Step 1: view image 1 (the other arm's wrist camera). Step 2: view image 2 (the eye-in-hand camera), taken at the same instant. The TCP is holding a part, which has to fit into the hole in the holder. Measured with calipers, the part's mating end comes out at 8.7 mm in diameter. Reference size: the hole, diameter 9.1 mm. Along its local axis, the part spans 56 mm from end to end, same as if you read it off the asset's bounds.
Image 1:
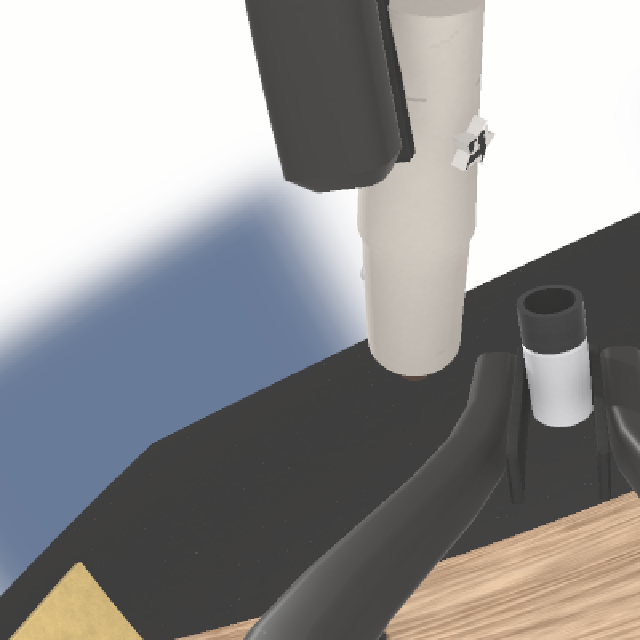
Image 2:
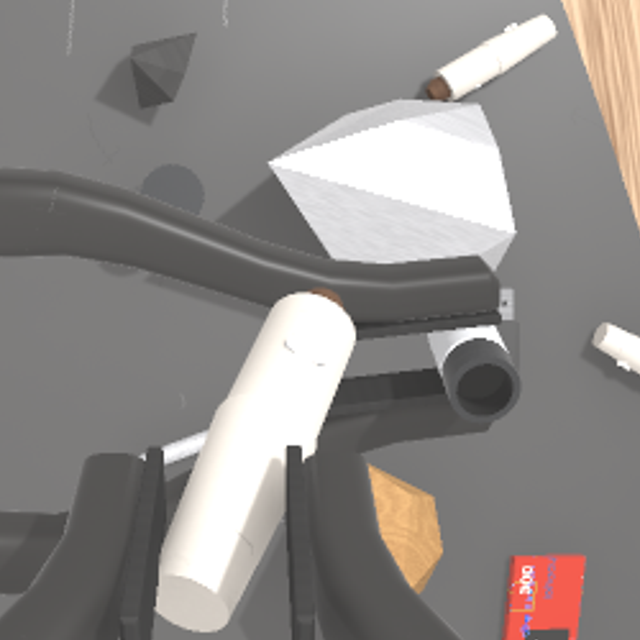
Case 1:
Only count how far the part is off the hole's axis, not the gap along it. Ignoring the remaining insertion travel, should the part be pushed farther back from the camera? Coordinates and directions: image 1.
Yes.

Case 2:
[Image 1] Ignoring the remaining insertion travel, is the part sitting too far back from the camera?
No.

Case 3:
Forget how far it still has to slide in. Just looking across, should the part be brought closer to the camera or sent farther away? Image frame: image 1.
farther away

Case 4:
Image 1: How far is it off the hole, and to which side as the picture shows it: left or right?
23 mm to the left

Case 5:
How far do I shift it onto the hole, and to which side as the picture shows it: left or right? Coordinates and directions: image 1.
23 mm to the right

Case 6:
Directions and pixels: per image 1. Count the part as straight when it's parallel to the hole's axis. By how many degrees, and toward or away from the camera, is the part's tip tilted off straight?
22 degrees, away from the camera.

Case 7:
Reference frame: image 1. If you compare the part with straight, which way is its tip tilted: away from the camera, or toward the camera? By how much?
Away from the camera, 22 degrees

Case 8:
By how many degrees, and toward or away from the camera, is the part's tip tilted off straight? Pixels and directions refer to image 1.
22 degrees, away from the camera.

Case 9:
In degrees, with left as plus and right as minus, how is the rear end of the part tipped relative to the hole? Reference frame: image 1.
-11°
